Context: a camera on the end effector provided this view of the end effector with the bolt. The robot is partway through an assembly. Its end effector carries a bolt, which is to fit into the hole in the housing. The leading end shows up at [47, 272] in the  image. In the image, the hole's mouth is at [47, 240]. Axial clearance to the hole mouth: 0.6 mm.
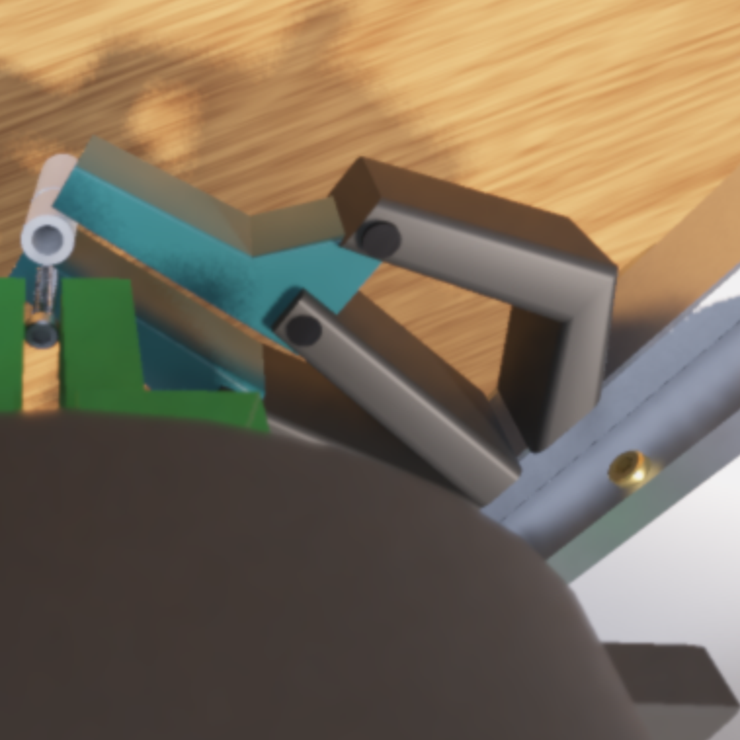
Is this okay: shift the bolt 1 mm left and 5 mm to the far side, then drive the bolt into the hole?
Not yet. That move goes the wrong way. Tilt the bolt's tail end 4° left and 6° to the near side, pivoting on its leading end. Shift the bolt 1 mm left and 5 mm to the near side. Then push it straight in.
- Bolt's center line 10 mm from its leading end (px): [43, 311]
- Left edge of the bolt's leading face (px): [36, 270]
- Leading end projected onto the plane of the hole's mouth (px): [47, 271]
